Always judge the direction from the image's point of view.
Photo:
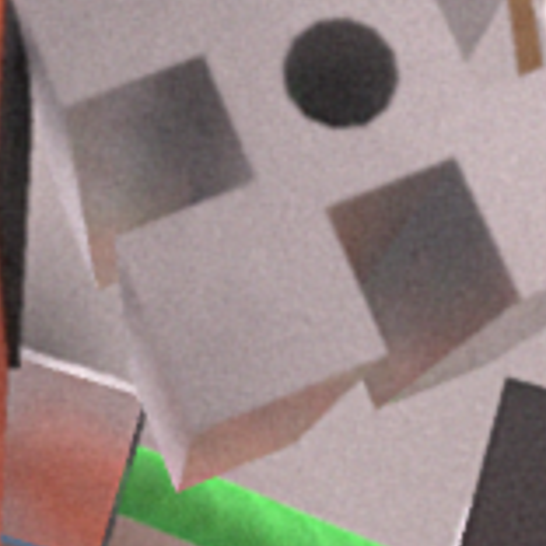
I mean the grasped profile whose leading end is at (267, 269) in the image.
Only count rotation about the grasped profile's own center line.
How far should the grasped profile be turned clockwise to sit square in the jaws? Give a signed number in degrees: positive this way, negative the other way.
21.9
